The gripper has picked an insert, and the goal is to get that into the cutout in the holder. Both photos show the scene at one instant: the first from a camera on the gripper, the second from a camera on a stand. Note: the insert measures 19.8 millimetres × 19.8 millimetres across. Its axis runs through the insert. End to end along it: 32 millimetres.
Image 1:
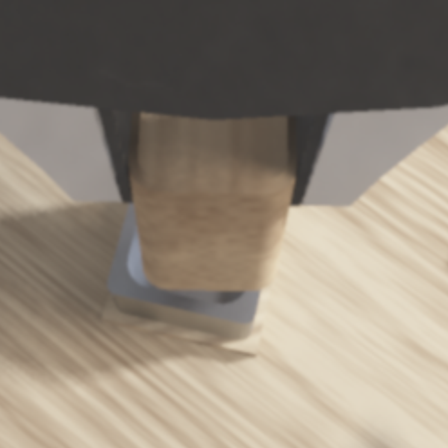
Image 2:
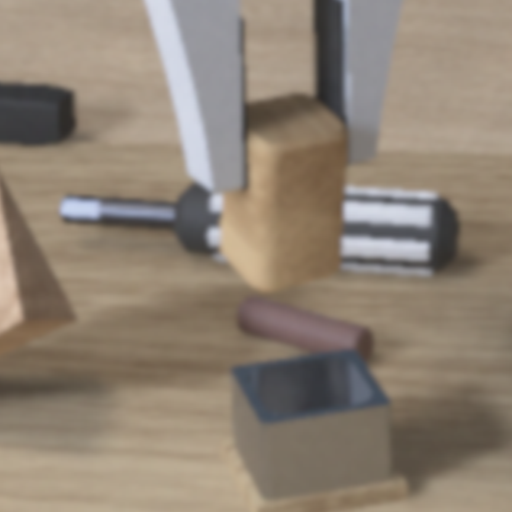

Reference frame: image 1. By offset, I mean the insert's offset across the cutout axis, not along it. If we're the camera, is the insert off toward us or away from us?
toward us
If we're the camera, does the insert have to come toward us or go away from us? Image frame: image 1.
away from us
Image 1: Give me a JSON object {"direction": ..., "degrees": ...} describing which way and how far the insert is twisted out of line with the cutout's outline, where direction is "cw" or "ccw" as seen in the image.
{"direction": "ccw", "degrees": 12.0}
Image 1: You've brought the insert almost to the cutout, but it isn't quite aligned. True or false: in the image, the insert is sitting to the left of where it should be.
False
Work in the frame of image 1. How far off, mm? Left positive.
-2 mm
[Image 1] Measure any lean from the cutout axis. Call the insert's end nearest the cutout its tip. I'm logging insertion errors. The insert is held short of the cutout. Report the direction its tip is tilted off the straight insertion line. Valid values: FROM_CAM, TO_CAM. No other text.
TO_CAM
